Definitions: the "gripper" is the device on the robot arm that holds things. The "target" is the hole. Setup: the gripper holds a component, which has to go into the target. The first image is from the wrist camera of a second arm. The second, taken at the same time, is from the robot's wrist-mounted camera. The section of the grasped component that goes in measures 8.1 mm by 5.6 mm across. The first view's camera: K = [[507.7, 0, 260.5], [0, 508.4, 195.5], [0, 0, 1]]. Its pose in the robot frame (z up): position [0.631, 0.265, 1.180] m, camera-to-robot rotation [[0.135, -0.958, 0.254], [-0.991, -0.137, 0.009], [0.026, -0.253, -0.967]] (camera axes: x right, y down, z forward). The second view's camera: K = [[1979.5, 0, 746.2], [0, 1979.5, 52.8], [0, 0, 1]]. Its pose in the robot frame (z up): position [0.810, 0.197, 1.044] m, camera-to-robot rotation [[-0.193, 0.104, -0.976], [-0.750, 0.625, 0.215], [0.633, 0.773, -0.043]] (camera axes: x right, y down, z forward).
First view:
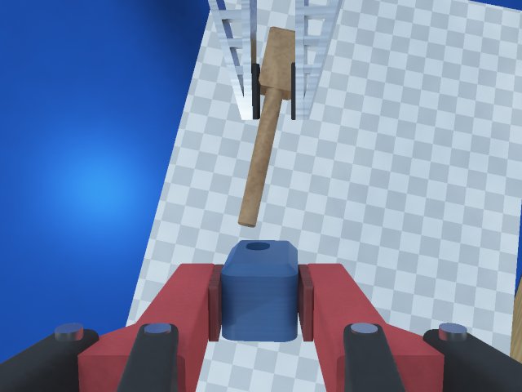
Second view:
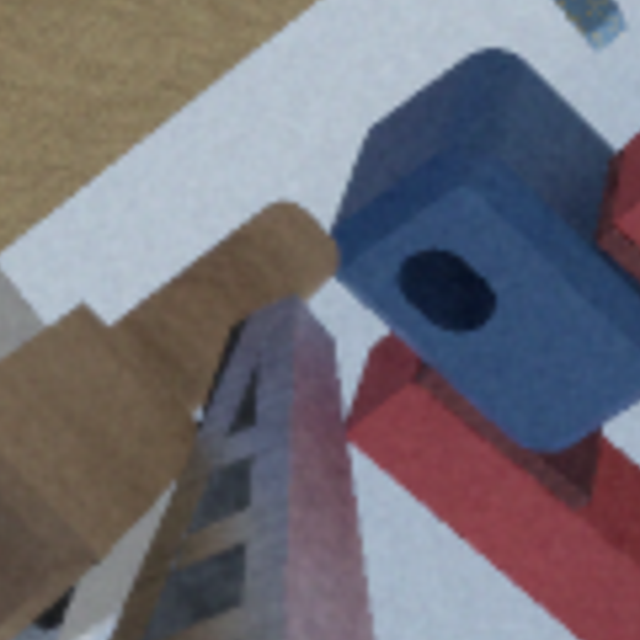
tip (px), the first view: (246, 225)
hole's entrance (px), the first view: (258, 246)
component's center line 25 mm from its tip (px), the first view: (262, 148)
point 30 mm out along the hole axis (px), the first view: (257, 140)
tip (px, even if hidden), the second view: (296, 244)
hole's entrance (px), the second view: (447, 291)
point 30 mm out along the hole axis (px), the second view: (380, 538)
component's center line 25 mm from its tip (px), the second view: (193, 334)
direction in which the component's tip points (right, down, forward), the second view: [0.06, -0.15, 0.99]
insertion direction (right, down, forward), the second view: [0.03, -0.48, 0.87]
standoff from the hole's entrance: 3.2 mm
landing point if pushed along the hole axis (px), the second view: (305, 222)
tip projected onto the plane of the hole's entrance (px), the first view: (246, 235)

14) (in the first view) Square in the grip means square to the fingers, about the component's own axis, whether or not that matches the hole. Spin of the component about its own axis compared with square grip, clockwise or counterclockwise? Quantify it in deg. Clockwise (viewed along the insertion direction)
counterclockwise, 15.0°

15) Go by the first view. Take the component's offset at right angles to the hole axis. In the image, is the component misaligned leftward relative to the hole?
Yes

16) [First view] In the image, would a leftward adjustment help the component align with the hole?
No

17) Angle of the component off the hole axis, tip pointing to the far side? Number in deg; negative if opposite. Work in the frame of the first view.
-16.2

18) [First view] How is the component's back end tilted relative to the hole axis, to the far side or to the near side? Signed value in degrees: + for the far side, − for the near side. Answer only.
16.2

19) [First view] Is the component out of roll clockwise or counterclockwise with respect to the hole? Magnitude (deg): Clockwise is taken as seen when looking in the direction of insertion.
counterclockwise, 3.8°

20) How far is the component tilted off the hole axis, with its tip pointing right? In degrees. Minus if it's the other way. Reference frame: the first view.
-12.2

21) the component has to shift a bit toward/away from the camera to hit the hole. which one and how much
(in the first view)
toward, 12.8 mm

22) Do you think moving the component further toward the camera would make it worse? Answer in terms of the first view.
No
